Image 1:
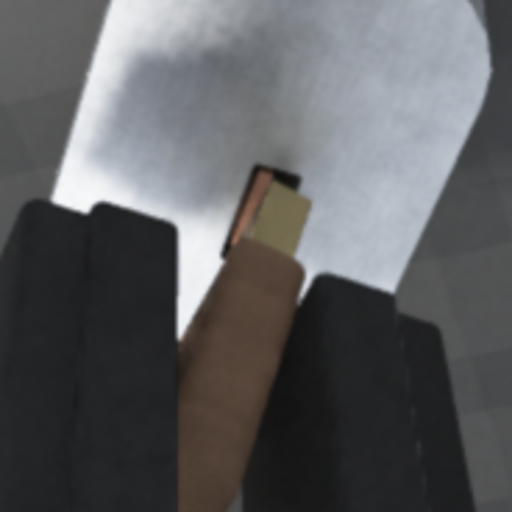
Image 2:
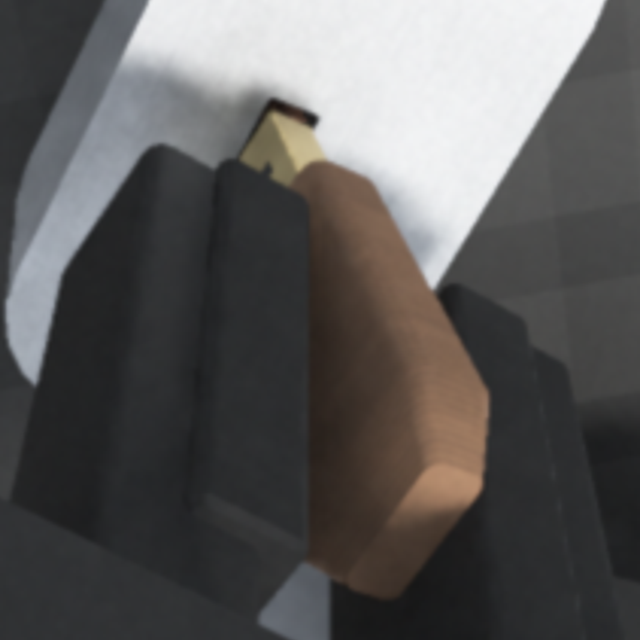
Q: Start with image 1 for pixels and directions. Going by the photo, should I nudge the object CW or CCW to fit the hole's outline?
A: Nudge it 6° CCW.
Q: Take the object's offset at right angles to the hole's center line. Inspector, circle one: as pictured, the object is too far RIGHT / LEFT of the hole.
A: Right
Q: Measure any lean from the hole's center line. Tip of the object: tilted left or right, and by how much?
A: Right by 10°
